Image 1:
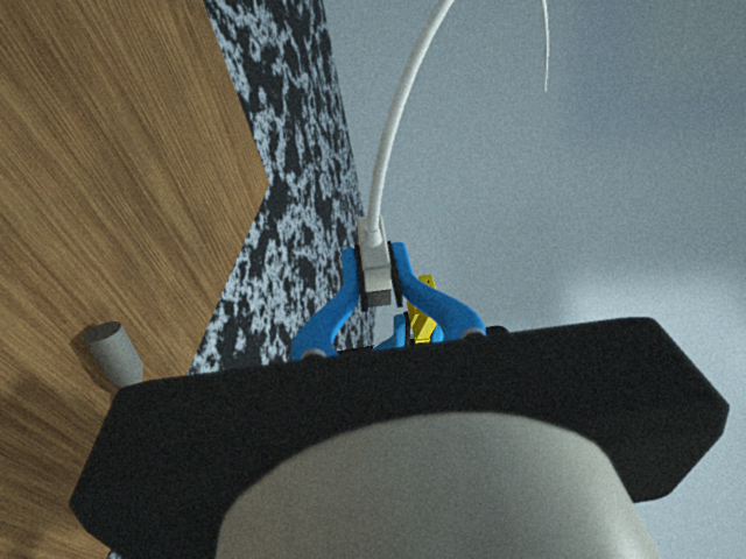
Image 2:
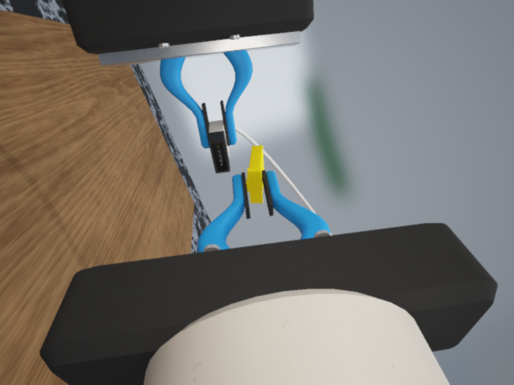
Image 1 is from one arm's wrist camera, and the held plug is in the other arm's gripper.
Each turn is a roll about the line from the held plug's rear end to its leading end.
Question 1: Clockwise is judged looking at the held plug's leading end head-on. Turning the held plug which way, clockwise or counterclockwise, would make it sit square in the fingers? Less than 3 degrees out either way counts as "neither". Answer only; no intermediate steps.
neither
